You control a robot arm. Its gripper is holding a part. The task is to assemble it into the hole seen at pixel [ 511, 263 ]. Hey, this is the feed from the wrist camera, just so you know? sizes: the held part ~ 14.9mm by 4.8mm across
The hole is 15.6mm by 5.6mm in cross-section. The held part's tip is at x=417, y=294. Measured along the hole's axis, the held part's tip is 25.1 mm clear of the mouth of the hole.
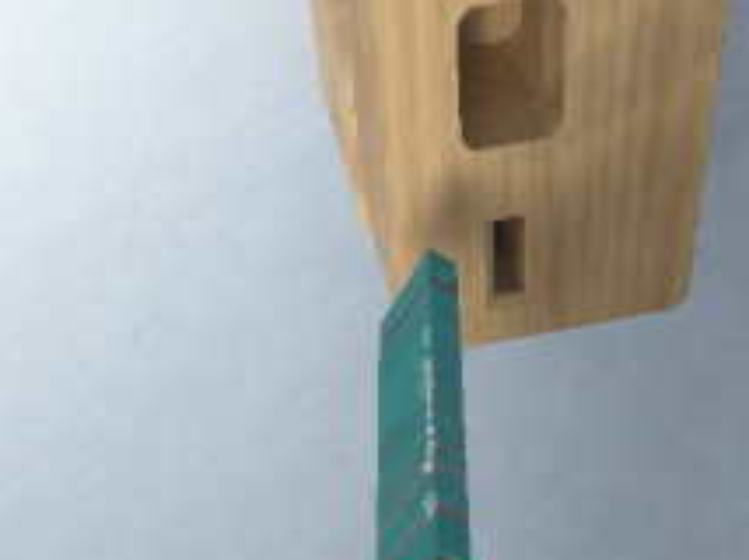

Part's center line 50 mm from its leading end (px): x=420, y=525
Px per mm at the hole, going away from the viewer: 4.7
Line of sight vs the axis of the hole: 40°
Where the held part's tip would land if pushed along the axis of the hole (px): x=387, y=192

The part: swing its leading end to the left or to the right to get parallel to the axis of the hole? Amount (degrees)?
Left, 8°

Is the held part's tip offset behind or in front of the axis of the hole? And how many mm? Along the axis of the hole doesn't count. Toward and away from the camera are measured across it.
In front, 22.2 mm

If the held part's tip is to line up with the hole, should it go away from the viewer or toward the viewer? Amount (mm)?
Away, 22.2 mm

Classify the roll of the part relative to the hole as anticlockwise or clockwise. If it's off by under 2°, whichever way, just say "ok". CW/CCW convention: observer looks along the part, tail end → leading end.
Clockwise

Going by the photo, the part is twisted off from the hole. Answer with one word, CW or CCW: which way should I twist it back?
CCW

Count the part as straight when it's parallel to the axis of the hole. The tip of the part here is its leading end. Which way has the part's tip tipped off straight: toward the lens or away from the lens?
Away from the lens, by 8°.
